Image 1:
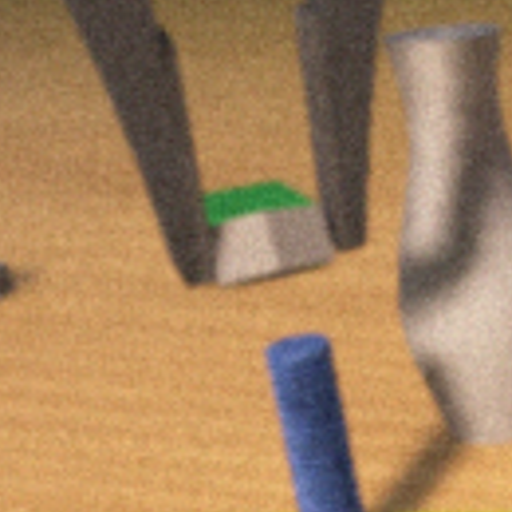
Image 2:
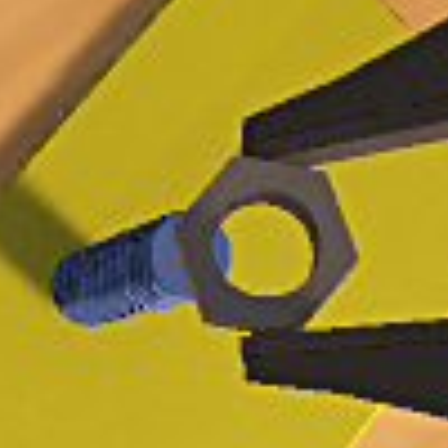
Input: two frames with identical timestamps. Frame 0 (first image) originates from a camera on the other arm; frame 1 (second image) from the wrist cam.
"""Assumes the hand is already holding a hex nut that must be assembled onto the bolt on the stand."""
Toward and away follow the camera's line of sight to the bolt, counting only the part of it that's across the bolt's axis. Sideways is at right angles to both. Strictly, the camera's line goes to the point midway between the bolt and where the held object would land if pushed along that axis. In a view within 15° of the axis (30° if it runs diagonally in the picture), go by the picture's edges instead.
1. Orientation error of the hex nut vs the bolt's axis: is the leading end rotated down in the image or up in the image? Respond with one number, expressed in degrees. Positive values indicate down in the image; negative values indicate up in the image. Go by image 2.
7
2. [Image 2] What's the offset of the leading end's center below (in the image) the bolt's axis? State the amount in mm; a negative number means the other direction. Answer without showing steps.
2.3
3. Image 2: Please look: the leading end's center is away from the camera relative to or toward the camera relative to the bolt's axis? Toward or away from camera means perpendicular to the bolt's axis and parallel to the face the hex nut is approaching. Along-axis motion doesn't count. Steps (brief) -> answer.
Image 2: leading end at (261, 255), bolt at (191, 253)
Image 1: leading end at (278, 275), bolt at (297, 344)
Let g be the gap along the axis, d the offset away from image 2's camera, and s the offset downward in image 2
s ≈ 2.3 mm
In image 2 it looks 6.7 mm out along the axis: 0.38 g + 0.93 d - 0.01 s = 6.7
In image 1 it looks 10.3 mm out along the axis: 0.95 g - 0.27 d - 0.16 s = 10.3
Solving: g = 11.9 mm, d = 2.4 mm
Answer: Away
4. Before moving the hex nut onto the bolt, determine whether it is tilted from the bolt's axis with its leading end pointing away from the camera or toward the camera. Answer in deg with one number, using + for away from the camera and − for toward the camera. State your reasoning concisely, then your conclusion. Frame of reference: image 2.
Leading end at (261, 255)
10 mm back along its center line: (267, 240)
If it were straight, that would be at (301, 243)
The difference has a component of 29.1 px toward the camera
At about 9.38 px/mm, that's 29.1 / 9.38 = 3.1 mm
Its back end leans asin(3.1 / 10) = 18° that way, so its leading end points away from the camera
Answer: 18
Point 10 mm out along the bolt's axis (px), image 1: (284, 281)
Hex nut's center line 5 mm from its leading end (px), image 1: (269, 242)
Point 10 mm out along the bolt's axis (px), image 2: (226, 242)
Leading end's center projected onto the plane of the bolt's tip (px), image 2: (217, 268)
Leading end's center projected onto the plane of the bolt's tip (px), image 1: (293, 352)
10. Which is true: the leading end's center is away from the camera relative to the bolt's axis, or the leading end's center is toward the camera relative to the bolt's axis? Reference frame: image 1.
Toward
